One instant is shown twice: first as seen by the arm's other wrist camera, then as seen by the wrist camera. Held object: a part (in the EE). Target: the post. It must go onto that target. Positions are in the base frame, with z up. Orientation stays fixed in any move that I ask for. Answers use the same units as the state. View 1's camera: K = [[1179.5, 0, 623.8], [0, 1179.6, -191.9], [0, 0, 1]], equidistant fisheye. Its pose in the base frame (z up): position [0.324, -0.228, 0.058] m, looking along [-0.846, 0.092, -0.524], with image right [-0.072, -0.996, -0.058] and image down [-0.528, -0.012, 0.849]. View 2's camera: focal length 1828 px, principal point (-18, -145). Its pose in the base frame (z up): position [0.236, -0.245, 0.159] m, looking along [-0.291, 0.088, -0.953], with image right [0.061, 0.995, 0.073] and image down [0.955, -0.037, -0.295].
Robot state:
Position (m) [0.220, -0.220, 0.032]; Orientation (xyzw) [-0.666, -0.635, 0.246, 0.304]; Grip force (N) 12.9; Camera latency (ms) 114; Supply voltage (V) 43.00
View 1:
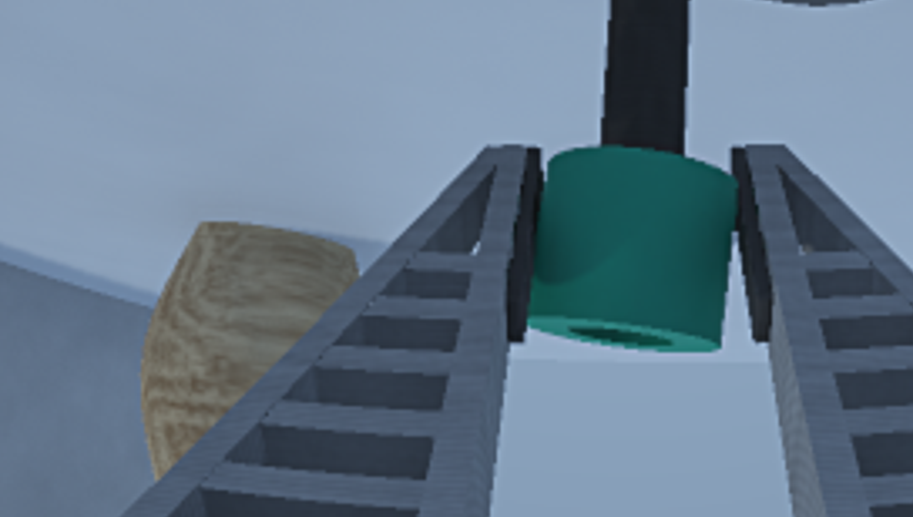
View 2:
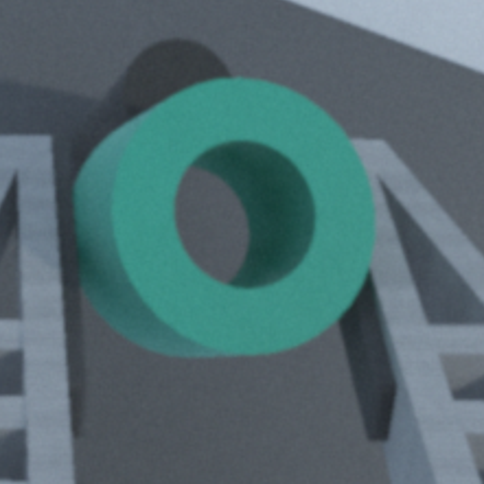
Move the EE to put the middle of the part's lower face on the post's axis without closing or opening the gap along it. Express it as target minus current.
[-0.010, 0.001, 0.000]
